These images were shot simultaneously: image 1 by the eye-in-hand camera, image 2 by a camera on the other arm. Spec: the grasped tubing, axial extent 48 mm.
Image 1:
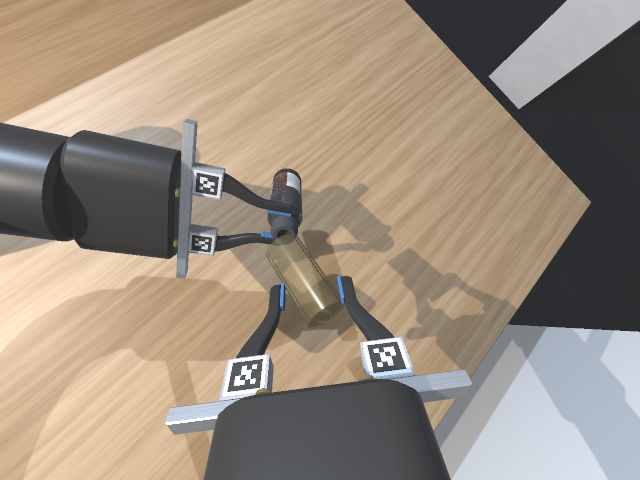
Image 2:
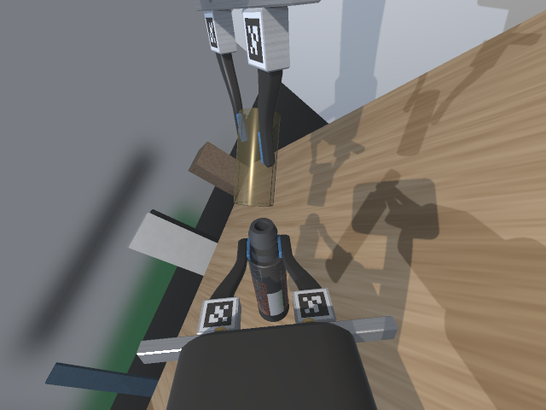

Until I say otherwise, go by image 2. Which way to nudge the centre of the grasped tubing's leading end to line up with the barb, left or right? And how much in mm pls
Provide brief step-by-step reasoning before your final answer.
Leading end at (253, 204), barb at (261, 225)
Gap along the axis ≈ 17.2 mm
Pushed straight on, it lands at (257, 227)
Its miss has a component of 4.7 px left
Scale that way ≈ 1.7 px/mm
Offset = 4.7 / 1.7 = 2.8 mm
=> 2.8 mm right
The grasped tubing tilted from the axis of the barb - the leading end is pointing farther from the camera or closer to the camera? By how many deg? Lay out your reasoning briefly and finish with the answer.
If it were straight, the grasped tubing would be seen about 52° from end-on
It's seen about 85° from end-on
Its back end leans 85 - 52 = 33° farther from the camera, so its leading end points closer to the camera
=> 33 degrees closer
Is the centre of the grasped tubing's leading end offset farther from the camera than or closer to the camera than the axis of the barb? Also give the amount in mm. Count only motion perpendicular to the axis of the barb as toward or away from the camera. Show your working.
Image 2: leading end at (253, 204), barb at (261, 225)
Image 1: leading end at (282, 247), barb at (283, 235)
Let g be the gap along the axis, d the offset away from image 2's camera, and s the offset to the right in image 2
s ≈ -2.8 mm
In image 2 it looks 12.2 mm out along the axis: 0.73 g + 0.68 d + 0.01 s = 12.2
In image 1 it looks -0.4 mm across the axis (right is positive): 1.0 d - 0.08 s = -0.4
Solving: g = 17.3 mm, d = -0.6 mm
=> 0.6 mm closer
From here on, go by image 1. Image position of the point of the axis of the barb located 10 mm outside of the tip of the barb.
(283, 244)
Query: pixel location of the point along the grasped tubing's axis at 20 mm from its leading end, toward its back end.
(299, 272)
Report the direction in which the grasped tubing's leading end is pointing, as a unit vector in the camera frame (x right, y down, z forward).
[-0.53, -0.70, 0.49]
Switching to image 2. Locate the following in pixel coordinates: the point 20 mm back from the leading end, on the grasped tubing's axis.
(256, 167)
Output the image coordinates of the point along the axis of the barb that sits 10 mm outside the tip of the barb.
(259, 212)
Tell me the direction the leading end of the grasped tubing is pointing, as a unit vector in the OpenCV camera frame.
[-0.08, 0.99, 0.09]
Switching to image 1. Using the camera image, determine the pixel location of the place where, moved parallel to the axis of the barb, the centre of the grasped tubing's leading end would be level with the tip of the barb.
(283, 231)
